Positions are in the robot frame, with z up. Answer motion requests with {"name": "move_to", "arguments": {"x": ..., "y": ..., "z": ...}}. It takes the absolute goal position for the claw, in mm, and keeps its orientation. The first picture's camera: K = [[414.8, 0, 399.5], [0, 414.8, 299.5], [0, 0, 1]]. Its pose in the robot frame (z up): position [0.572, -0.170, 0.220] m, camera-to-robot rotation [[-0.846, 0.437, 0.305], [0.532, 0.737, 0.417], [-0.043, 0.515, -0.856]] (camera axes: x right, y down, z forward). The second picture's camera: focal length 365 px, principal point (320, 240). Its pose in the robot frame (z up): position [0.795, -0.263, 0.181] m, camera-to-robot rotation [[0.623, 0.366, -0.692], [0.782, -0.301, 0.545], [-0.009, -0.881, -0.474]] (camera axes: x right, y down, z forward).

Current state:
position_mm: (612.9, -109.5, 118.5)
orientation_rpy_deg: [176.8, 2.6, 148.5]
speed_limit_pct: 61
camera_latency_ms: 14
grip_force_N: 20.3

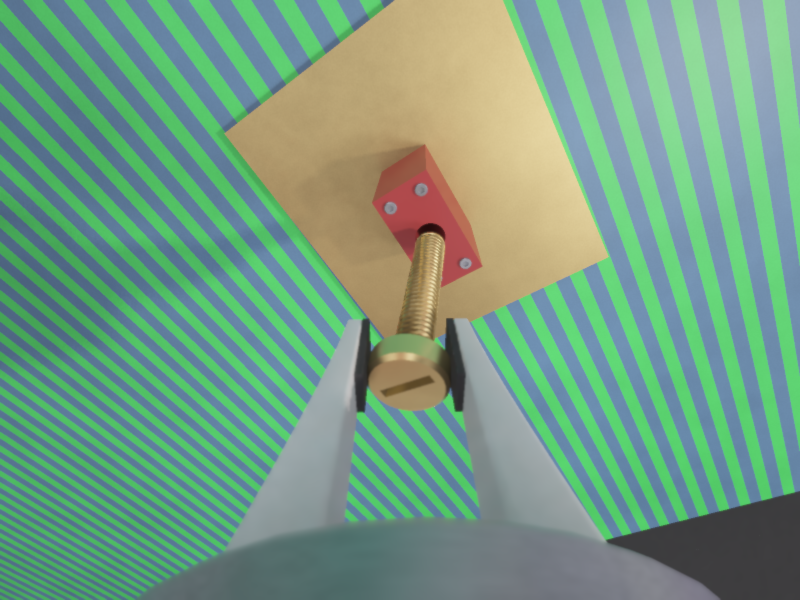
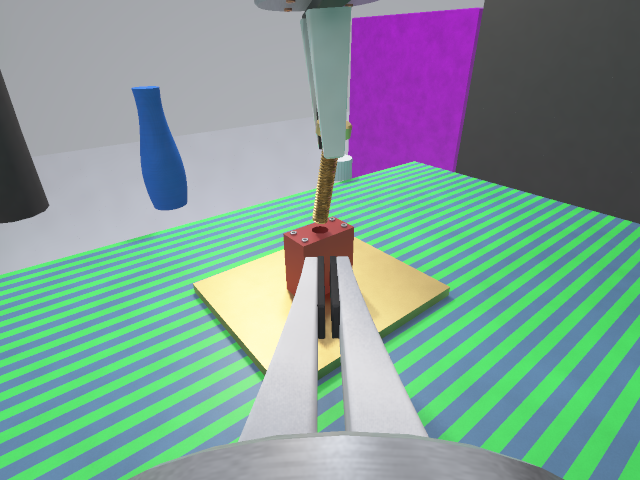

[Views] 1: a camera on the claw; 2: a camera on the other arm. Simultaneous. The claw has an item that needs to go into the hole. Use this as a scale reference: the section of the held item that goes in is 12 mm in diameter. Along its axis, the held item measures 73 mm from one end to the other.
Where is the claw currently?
(612.9, -109.5, 118.5)
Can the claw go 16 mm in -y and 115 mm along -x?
{"name": "move_to", "arguments": {"x": 497.9, "y": -125.5, "z": 118.5}}
